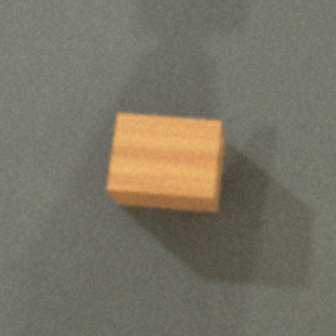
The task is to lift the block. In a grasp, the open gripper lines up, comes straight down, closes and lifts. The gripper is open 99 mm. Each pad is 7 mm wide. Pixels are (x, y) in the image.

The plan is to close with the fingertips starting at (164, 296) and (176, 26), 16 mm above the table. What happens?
It's held firmly, and lifts cleanly.
